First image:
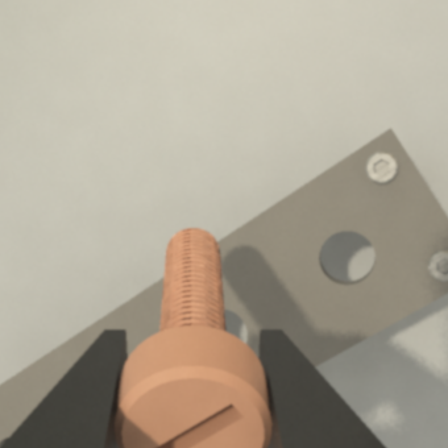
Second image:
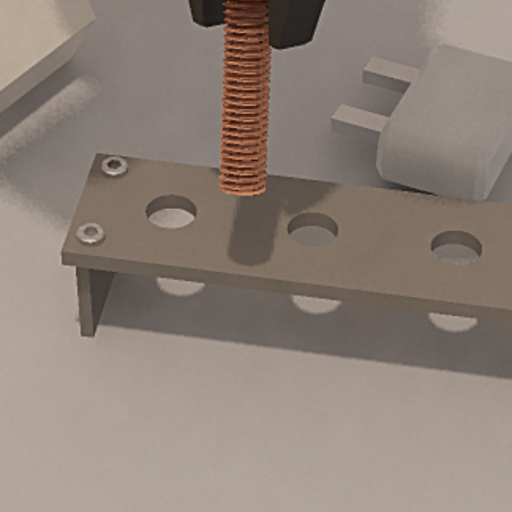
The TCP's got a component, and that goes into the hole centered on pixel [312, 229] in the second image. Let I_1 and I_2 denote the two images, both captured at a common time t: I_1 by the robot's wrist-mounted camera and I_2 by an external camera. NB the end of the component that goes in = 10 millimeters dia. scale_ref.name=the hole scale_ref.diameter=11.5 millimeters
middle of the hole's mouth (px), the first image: x=222, y=333
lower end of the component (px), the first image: x=193, y=251
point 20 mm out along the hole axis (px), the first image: x=201, y=361
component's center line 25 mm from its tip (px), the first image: x=193, y=322
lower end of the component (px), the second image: x=242, y=188
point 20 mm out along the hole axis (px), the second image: x=316, y=158
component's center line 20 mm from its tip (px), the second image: x=245, y=93
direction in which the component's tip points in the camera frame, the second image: [-0.04, 0.88, 0.47]
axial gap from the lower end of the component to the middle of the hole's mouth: 0.0250 m
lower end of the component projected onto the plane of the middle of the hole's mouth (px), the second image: x=241, y=278
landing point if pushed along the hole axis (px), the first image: x=221, y=232

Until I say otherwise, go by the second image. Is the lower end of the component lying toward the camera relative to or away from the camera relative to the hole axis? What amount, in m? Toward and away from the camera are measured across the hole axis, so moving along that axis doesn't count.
toward, 0.0168 m

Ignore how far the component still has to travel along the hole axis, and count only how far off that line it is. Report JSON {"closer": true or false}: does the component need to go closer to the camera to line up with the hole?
{"closer": false}

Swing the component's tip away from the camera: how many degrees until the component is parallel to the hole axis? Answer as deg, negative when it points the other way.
21
